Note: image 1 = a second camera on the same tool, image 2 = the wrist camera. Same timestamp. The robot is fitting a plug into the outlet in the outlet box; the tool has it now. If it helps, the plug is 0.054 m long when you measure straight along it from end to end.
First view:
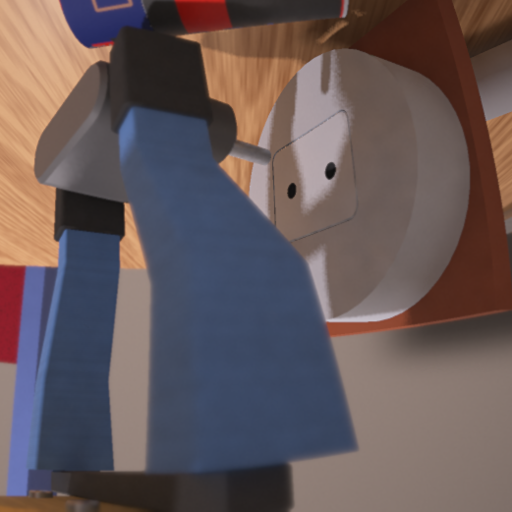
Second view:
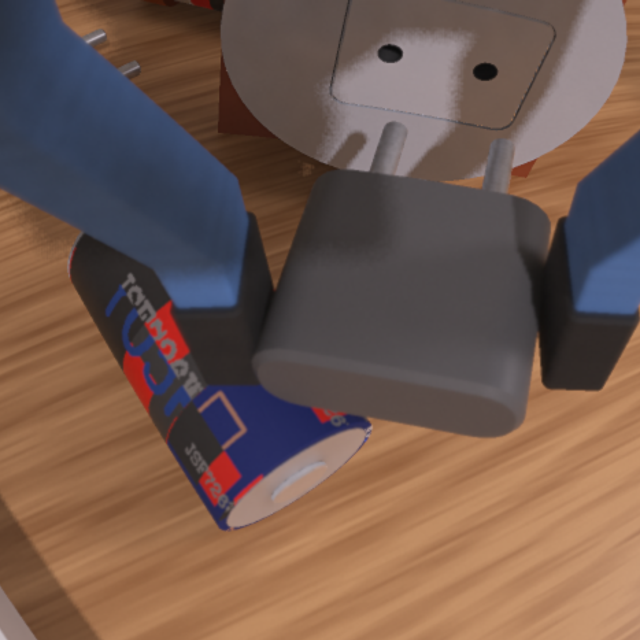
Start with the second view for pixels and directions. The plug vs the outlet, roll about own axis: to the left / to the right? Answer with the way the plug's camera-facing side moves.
Left

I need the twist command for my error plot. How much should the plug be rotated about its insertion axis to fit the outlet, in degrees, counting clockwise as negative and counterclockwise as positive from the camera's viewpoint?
-12.2°

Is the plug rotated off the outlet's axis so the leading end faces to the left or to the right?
Right

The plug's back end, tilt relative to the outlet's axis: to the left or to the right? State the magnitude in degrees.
Left, 10.4 degrees

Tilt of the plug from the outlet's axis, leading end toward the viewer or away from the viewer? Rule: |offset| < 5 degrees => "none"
none

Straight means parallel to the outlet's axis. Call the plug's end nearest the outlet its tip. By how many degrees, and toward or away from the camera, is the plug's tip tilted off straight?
2.5 degrees, away from the camera.

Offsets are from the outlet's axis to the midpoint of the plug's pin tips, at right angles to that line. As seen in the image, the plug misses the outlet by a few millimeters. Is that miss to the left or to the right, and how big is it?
To the right, 2 mm

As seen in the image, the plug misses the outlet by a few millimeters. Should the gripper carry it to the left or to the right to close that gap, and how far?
To the left, 2 mm
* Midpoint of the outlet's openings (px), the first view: (310, 181)
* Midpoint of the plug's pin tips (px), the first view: (244, 175)
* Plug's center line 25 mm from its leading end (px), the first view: (168, 153)
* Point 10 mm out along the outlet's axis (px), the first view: (282, 176)
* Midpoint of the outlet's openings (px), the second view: (438, 62)
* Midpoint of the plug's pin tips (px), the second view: (449, 136)
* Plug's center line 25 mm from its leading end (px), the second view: (423, 241)
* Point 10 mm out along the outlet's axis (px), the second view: (439, 95)
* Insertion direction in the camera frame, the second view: [0.01, -0.95, 0.30]
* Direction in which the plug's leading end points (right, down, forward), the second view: [0.20, -0.92, 0.33]
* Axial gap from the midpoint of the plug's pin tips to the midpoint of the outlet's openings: 22 mm
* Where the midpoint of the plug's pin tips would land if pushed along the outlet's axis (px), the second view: (447, 60)
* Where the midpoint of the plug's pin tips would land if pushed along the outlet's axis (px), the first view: (307, 186)
